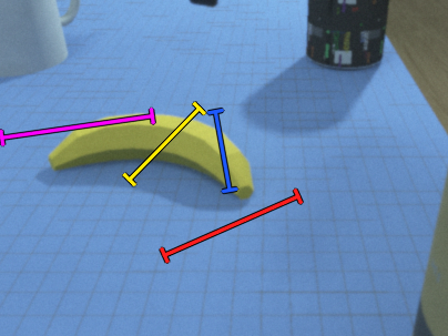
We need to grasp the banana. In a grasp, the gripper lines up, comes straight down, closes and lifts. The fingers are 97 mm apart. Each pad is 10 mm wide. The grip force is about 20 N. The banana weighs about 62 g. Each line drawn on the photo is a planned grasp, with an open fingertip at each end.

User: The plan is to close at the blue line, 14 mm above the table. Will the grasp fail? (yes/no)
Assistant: yes
